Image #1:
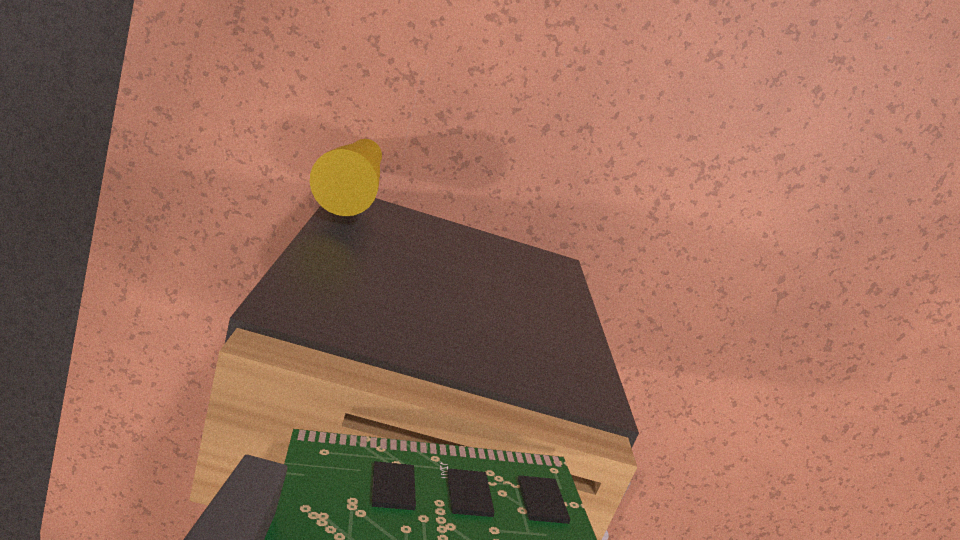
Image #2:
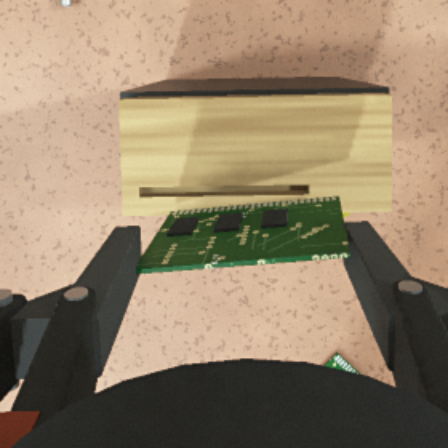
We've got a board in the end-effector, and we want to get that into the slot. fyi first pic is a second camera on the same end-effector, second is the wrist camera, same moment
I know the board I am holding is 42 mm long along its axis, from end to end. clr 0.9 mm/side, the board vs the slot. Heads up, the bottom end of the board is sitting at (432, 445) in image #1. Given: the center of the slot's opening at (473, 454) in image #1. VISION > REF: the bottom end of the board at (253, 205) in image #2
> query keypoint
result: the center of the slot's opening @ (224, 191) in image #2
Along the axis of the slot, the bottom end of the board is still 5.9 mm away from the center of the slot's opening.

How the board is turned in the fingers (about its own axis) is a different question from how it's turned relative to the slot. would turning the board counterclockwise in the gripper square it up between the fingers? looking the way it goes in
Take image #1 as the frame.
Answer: no
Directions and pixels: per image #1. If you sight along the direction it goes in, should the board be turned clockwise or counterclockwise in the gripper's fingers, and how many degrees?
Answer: Clockwise, 7 degrees
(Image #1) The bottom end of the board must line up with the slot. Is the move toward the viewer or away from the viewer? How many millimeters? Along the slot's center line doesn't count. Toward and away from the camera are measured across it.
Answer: Away, 6 mm
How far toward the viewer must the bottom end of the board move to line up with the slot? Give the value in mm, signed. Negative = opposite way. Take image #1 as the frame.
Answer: -6
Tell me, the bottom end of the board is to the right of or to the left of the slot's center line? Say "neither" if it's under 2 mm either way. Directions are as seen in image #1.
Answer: Left
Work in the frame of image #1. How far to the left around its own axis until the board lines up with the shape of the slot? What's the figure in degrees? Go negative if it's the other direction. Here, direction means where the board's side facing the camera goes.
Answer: -7
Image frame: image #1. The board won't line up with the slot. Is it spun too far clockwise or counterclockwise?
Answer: It's spun 7° too far counterclockwise.
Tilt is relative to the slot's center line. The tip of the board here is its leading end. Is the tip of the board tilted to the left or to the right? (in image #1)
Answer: The tip is tilted to the left.
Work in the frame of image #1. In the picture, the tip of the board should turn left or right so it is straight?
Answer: right
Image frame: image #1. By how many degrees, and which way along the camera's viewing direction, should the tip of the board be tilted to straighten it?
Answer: 3° toward the camera
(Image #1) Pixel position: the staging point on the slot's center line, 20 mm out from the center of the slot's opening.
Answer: (471, 520)
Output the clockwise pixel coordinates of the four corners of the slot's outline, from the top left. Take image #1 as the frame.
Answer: (345, 412), (601, 482), (595, 495), (341, 426)
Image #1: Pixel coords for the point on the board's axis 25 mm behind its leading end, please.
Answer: (439, 527)
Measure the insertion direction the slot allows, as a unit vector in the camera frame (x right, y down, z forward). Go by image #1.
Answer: [0.01, -0.37, 0.93]
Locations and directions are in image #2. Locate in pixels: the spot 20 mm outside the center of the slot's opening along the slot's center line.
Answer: (221, 207)
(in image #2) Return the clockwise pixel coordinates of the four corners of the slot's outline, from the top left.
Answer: (138, 187), (309, 184), (309, 194), (139, 197)
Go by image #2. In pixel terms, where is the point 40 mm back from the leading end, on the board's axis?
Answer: (239, 260)
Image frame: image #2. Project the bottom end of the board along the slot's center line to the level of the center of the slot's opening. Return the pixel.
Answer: (253, 201)
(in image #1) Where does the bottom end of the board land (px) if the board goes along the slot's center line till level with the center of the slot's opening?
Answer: (434, 429)
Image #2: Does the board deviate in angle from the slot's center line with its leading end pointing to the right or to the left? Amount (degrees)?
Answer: Right, 6 degrees
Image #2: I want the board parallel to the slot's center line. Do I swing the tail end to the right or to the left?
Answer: Right
